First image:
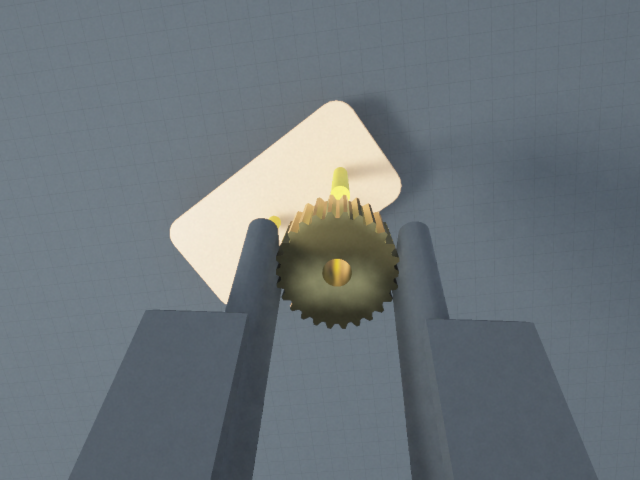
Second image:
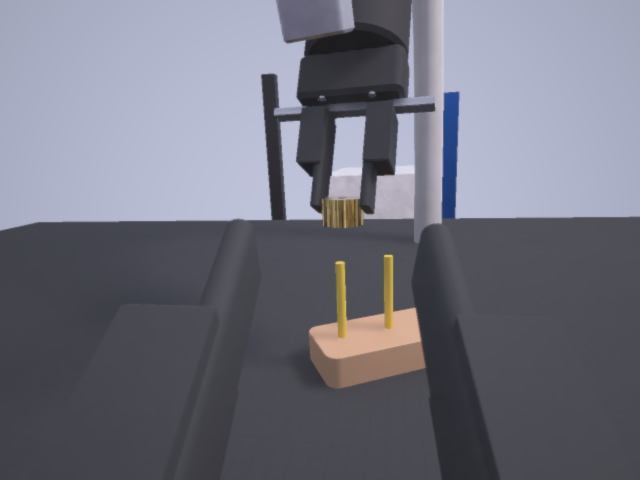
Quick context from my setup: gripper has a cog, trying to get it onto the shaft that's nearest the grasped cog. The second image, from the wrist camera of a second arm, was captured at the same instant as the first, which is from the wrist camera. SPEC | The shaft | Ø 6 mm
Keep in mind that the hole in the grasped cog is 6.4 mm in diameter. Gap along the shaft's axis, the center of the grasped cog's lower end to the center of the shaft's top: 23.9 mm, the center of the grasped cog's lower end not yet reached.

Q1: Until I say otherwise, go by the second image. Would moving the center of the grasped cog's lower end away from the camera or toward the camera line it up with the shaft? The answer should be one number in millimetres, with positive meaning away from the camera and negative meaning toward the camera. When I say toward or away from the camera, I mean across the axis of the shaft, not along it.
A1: -8.4
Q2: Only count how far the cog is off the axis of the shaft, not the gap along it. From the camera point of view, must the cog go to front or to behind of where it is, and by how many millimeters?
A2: To front, 8.4 mm
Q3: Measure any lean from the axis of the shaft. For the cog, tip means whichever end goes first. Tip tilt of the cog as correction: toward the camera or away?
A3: As correction, the tip should be tilted 2° away from the camera.
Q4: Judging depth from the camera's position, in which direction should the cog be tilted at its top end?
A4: Toward the camera's position
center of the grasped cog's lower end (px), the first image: (337, 246)
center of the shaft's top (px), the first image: (340, 195)
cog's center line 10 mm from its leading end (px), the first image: (337, 260)
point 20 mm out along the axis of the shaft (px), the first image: (340, 209)
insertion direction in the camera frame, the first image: [0.05, -0.27, 0.96]
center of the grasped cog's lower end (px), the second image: (342, 224)
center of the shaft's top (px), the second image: (339, 262)
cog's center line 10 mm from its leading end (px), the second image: (342, 209)
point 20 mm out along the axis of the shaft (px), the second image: (338, 233)
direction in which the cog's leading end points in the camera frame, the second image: [0.03, 0.98, 0.20]
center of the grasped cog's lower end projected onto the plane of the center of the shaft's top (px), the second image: (344, 259)
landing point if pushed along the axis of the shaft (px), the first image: (338, 224)
